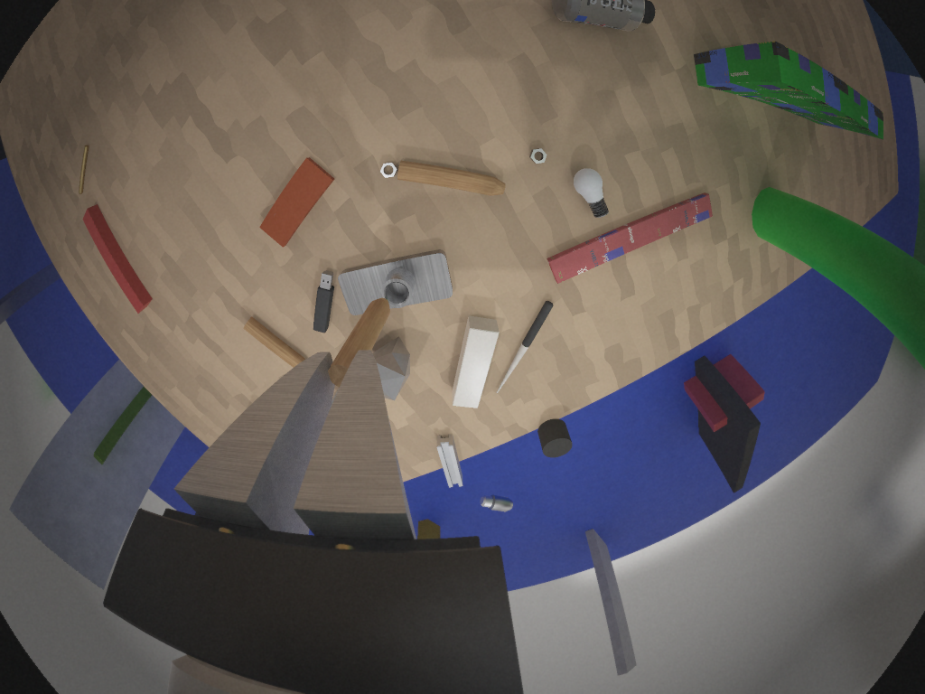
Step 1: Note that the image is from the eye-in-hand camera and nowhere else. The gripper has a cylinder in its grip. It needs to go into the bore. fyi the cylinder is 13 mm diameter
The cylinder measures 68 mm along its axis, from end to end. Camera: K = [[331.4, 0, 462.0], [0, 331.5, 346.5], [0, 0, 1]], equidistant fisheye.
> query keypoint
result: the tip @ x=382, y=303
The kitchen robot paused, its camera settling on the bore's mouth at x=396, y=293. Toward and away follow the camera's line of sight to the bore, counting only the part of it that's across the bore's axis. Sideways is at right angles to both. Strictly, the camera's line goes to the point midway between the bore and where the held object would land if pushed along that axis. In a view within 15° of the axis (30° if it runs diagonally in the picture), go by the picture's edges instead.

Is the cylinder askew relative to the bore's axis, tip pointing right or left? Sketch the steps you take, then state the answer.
Tip at x=382, y=303
50 mm back along its center line: x=354, y=352
If it were straight, that would be at x=364, y=352
The difference has a component of 9.2 px left
At about 2.13 px/mm, that's 9.2 / 2.13 = 4.3 mm
Its tail end leans asin(4.3 / 50) = 5° that way, so its tip points right
Answer: Right

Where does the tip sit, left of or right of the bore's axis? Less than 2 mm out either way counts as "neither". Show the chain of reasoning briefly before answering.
Tip at x=382, y=303, bore at x=396, y=293
Gap along the axis ≈ 24.3 mm
Pushed straight in, it lands at x=389, y=287
Its miss has a component of 8.8 px left
Scale that way ≈ 1.51 px/mm
Offset = 8.8 / 1.51 = 5.8 mm
Answer: Left

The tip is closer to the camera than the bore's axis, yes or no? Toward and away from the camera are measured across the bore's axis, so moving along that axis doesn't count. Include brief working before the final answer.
Tip at x=382, y=303, bore at x=396, y=293
Gap along the axis ≈ 24.3 mm
Pushed straight in, it lands at x=389, y=287
Its miss has a component of 3.9 px closer to the camera
Scale that way ≈ 1.38 px/mm
Offset = 3.9 / 1.38 = 2.8 mm
Answer: Yes

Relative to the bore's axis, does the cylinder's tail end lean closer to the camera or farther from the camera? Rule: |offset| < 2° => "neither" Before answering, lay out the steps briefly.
If it were straight, the cylinder would be seen about 29° from end-on
It's seen about 32° from end-on
Its tail end leans 32 - 29 = 3° farther from the camera, so its tip points closer to the camera
Answer: Farther

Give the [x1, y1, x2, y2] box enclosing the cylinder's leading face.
[376, 297, 389, 309]

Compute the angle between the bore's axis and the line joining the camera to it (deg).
26
